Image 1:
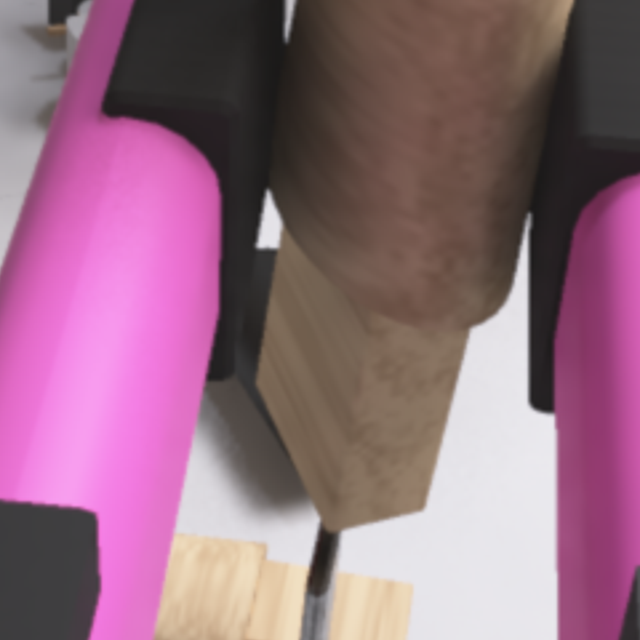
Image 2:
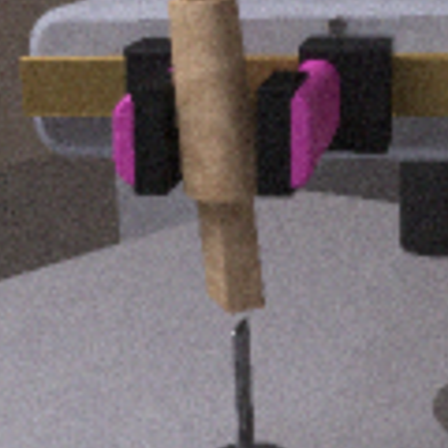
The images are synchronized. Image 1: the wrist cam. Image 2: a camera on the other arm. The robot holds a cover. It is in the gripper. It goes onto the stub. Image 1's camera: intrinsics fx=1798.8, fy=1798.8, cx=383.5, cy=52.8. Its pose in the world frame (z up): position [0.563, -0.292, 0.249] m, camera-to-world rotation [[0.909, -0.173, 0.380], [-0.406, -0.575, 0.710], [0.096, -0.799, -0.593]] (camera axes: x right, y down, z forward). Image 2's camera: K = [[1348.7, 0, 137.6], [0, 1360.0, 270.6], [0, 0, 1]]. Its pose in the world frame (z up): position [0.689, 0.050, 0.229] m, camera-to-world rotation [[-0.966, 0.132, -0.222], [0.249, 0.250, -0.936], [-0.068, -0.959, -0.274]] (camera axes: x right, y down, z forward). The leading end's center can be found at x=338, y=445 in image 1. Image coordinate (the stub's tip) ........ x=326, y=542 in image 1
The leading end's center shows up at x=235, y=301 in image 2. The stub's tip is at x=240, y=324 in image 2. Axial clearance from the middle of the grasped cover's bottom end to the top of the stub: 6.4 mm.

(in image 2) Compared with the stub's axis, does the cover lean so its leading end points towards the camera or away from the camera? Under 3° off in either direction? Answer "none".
none
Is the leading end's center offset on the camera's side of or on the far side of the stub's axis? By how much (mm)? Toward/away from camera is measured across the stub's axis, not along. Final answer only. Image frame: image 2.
4.1 mm to the camera's side
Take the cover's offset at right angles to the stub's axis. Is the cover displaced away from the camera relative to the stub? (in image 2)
No
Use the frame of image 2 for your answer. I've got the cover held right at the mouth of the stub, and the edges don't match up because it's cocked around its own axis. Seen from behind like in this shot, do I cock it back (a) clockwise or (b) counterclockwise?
a
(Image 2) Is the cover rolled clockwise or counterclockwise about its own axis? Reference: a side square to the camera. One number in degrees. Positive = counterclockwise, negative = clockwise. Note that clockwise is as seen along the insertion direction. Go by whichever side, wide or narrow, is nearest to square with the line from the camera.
+15
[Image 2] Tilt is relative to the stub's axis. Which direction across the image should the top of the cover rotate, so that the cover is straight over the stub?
Right
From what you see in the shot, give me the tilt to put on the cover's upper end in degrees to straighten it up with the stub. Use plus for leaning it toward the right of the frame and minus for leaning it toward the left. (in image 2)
3°
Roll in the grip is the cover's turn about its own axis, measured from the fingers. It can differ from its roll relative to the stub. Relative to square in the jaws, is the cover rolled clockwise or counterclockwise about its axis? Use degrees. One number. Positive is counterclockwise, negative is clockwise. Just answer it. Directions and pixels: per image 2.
+27
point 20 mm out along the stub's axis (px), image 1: x=348, y=360
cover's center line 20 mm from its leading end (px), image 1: x=377, y=251
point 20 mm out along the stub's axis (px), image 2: x=236, y=233
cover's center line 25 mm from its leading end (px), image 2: x=222, y=185
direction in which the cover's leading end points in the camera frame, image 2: [0.13, 0.95, 0.28]
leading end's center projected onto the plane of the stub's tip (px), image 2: x=237, y=330
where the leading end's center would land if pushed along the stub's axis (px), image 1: x=331, y=500
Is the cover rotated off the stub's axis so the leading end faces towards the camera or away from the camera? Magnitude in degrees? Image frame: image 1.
1° towards
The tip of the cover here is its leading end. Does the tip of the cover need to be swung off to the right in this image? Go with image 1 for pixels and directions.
Yes.
